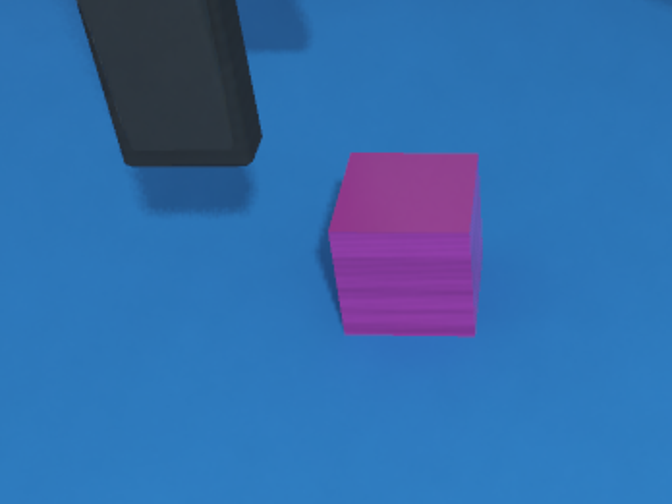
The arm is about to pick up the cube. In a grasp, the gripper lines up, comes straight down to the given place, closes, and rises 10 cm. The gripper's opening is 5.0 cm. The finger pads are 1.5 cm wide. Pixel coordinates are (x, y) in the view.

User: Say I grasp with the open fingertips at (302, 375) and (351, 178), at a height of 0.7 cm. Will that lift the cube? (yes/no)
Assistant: yes
